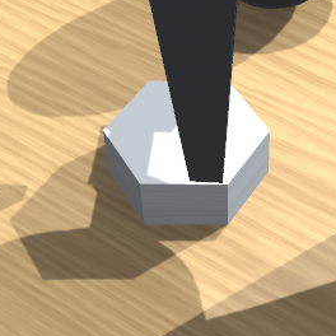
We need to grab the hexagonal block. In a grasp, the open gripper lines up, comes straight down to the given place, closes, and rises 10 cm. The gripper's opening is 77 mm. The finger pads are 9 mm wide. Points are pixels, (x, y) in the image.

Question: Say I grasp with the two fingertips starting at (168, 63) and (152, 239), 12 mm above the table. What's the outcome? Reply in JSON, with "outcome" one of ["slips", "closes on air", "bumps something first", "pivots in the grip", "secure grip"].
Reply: {"outcome": "secure grip"}
